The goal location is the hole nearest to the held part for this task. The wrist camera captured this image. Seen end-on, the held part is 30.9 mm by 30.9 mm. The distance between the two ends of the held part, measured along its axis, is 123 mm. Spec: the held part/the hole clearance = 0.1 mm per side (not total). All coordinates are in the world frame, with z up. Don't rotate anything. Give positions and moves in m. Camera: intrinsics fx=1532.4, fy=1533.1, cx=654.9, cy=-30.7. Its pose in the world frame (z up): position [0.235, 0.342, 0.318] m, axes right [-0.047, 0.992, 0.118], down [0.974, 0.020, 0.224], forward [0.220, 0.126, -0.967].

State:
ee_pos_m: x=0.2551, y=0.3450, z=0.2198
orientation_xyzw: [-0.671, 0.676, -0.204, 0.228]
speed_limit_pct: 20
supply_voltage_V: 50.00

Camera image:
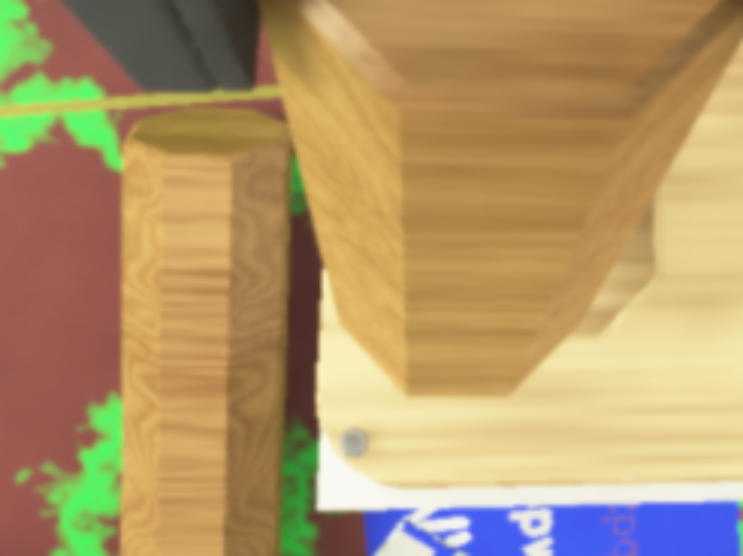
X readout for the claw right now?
0.2551
